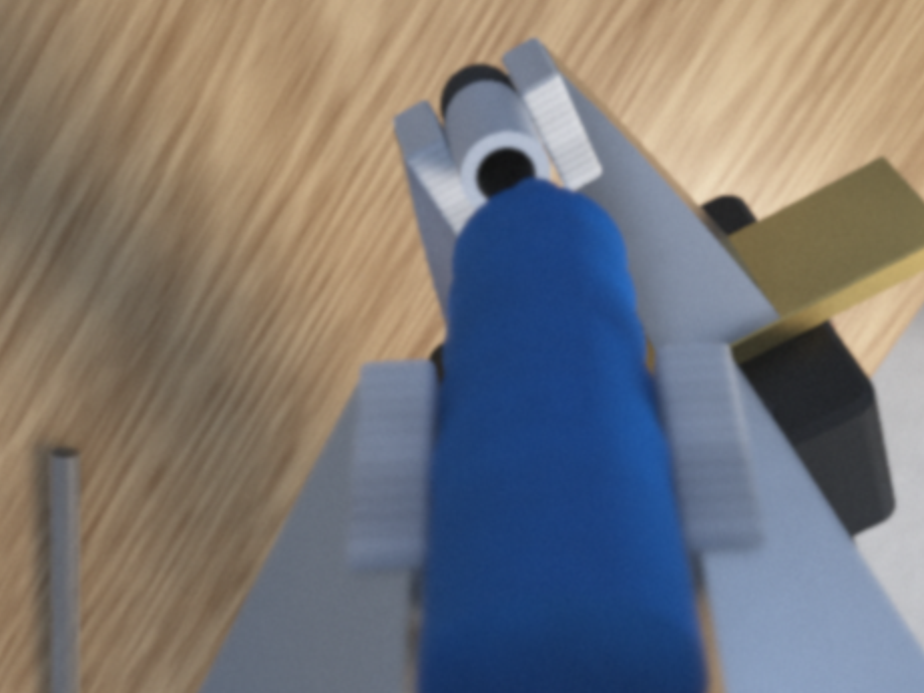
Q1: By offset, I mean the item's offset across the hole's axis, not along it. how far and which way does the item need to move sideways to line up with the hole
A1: 2.1 mm left
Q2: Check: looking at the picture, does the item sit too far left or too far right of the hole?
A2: Too far right
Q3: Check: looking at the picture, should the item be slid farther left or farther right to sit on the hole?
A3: Farther left
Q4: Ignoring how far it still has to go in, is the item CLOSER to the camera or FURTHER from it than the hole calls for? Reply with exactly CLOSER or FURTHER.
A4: CLOSER
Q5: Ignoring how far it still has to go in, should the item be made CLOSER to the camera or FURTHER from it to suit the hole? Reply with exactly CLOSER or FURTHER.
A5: FURTHER
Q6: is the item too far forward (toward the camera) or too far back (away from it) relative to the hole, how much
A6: too far forward, 1.3 mm
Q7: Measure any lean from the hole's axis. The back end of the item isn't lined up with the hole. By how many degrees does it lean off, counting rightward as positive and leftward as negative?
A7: -8°
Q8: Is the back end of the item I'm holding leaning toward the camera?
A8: Yes.
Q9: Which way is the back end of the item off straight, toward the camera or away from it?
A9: Toward the camera, by 7°.
